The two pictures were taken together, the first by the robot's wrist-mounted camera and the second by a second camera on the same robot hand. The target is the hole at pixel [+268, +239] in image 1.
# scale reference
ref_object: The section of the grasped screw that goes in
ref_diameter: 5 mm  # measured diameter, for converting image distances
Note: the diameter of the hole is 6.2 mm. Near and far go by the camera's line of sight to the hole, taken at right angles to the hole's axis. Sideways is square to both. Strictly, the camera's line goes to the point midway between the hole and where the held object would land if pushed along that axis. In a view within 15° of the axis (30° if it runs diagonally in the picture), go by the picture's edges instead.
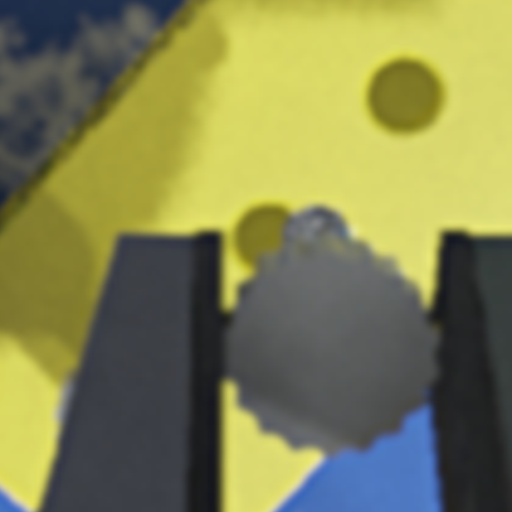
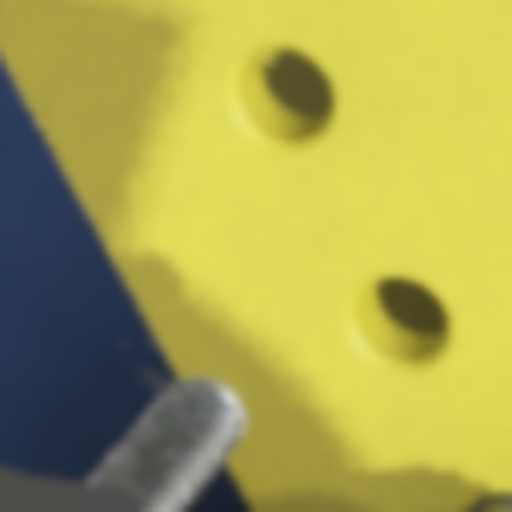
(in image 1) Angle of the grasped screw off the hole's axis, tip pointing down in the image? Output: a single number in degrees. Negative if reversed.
0

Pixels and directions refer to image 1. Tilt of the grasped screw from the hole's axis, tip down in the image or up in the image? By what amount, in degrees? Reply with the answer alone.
0°

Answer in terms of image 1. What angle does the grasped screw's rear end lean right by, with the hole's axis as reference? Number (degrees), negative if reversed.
-1

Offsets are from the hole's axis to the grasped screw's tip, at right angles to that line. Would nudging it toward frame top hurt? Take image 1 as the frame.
Yes

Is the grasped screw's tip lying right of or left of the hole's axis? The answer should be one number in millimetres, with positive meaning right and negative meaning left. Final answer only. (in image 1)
3.0

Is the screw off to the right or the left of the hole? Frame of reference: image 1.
It's off to the right.
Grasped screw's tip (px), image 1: x=317, y=235
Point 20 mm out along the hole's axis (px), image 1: x=274, y=302
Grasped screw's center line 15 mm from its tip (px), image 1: x=323, y=289
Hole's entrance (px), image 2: x=398, y=324
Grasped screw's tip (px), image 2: x=205, y=412
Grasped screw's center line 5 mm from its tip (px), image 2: x=167, y=458
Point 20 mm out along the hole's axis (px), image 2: x=277, y=485
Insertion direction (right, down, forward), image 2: [0.52, -0.53, 0.67]
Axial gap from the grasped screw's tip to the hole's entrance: 21.0 mm
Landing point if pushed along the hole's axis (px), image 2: x=340, y=251
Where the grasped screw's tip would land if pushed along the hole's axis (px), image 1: x=305, y=177

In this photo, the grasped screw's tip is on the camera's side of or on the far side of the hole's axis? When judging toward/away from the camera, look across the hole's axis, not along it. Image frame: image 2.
Camera's side
